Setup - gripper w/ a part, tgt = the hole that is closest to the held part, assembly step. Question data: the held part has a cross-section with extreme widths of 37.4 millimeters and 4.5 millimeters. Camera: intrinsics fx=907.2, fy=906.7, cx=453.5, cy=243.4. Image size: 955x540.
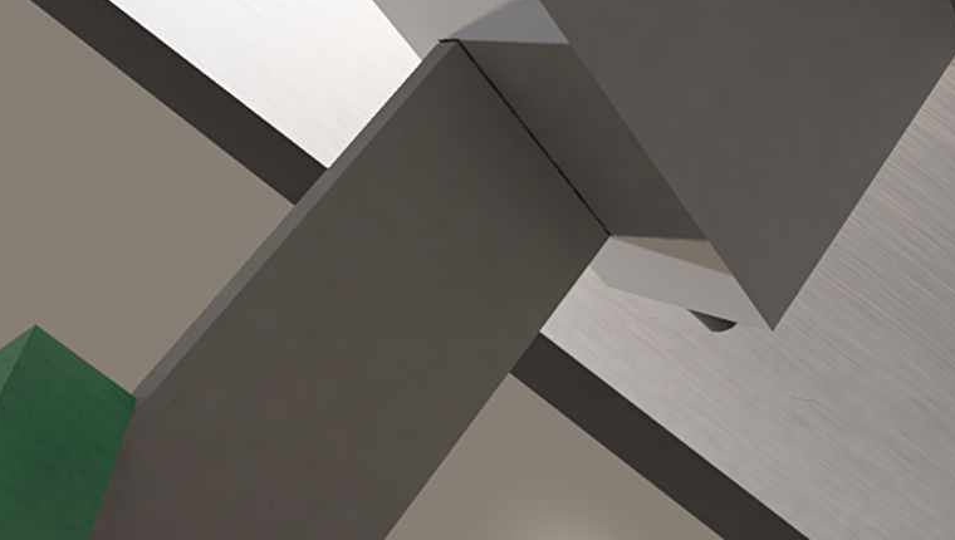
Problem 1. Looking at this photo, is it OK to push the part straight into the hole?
Yes. It's lined up and straight, so guide it straight in.
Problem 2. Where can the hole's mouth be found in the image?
[530, 143]
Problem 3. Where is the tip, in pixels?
[529, 145]
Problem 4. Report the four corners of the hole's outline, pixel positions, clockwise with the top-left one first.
[437, 39], [458, 37], [613, 236], [590, 232]
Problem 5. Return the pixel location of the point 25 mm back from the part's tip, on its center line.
[415, 286]
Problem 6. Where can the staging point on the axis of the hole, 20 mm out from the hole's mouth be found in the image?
[440, 255]
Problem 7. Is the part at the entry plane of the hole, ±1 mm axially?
yes
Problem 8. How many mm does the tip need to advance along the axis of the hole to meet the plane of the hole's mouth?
0.2 mm
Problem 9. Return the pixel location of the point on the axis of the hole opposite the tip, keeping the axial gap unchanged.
[529, 144]
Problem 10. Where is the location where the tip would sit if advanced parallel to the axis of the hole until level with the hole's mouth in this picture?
[530, 144]
